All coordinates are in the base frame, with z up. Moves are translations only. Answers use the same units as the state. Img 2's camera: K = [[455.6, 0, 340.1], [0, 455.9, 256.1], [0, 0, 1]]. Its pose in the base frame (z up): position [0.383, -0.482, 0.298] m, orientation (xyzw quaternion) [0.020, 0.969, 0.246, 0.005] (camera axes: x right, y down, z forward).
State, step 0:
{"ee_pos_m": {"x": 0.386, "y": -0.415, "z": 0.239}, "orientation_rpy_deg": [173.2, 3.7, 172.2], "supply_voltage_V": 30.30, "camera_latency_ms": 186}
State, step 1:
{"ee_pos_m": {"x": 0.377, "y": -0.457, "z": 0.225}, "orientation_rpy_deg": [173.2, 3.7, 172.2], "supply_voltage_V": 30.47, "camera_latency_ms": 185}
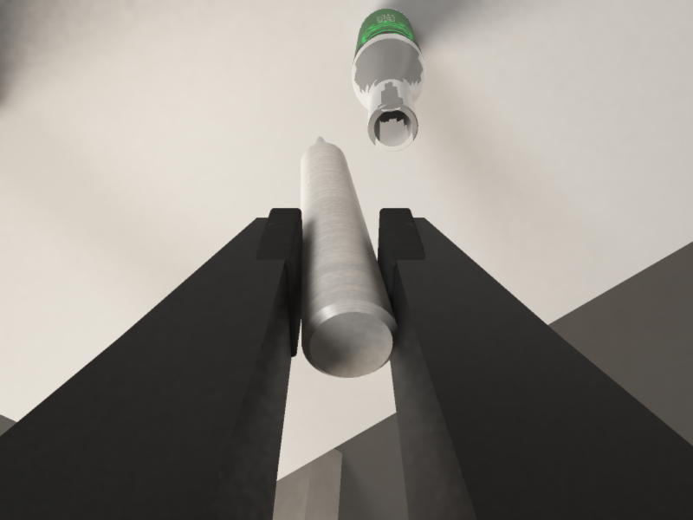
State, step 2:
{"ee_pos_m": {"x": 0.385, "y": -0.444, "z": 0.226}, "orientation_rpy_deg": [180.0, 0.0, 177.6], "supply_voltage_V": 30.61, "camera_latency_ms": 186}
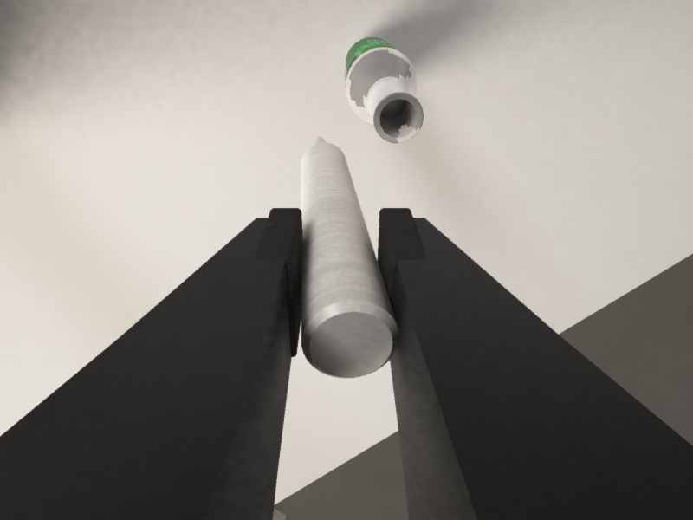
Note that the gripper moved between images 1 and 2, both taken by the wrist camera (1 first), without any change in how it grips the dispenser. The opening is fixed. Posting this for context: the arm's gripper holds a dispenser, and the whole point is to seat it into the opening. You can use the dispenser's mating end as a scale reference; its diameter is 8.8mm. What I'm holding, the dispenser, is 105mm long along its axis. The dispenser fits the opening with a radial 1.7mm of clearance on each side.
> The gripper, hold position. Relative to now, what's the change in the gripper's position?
{"x": 0.000, "y": 0.000, "z": 0.000}
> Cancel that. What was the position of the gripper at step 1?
{"x": 0.377, "y": -0.457, "z": 0.225}
